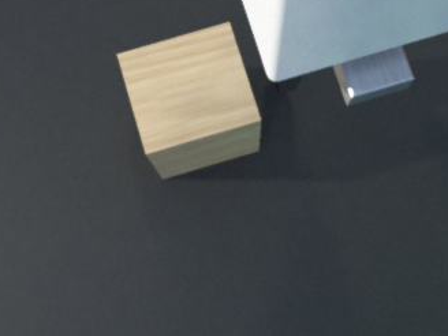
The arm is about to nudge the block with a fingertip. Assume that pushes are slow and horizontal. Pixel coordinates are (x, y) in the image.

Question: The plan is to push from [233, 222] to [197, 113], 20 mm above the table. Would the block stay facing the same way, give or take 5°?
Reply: Yes

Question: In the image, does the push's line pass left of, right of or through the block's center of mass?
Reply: Through it

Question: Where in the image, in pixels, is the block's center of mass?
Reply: [193, 106]

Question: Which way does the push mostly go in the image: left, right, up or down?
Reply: up
